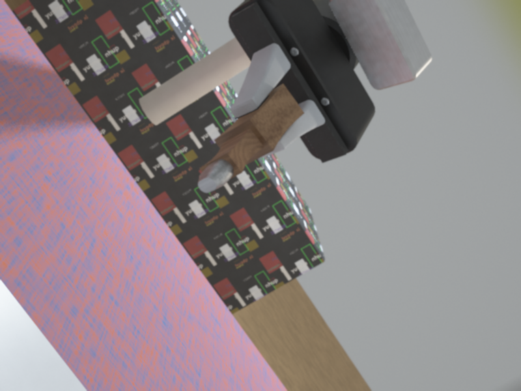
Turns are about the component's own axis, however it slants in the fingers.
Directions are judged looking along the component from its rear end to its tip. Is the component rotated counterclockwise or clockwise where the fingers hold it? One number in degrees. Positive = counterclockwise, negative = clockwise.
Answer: -5.4
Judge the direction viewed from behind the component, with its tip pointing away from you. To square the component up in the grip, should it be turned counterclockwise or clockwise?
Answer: counterclockwise
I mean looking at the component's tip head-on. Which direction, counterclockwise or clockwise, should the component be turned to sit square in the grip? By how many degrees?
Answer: clockwise, 5.4°
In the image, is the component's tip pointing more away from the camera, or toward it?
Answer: toward
